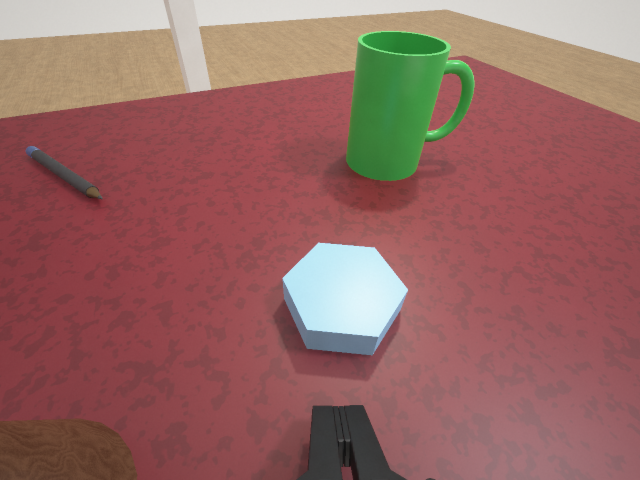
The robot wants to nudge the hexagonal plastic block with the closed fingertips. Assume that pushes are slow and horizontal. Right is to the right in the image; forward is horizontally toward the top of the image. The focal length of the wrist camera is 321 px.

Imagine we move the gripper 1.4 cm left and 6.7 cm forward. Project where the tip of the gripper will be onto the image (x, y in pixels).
[309, 290]

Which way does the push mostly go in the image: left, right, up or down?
up

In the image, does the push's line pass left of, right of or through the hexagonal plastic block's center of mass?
Left of it

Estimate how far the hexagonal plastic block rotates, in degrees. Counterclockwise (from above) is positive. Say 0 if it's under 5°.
-21
